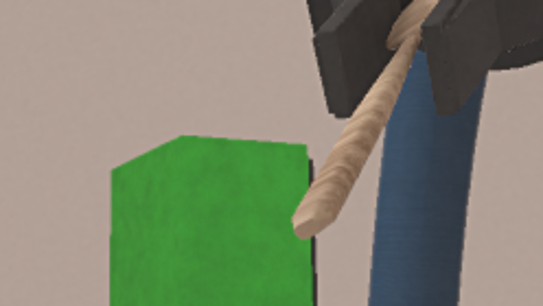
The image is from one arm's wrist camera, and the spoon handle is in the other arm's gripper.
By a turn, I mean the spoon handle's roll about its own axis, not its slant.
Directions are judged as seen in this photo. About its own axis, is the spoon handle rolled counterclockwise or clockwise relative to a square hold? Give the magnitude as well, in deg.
Counterclockwise, 27 degrees
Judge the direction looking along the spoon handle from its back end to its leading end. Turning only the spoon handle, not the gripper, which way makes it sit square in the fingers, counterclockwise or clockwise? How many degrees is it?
Counterclockwise, 27 degrees
